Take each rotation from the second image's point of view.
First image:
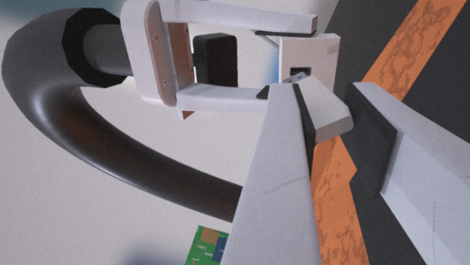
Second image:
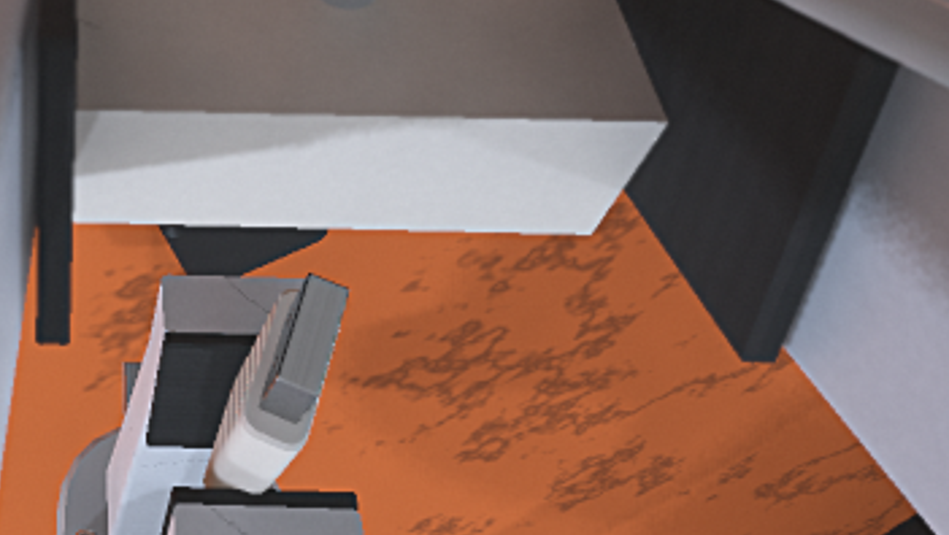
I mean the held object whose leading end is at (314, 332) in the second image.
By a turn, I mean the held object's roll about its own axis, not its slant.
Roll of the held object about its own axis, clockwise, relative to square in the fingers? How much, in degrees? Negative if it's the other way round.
+22.0

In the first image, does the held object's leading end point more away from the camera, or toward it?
away

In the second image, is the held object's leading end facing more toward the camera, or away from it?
toward
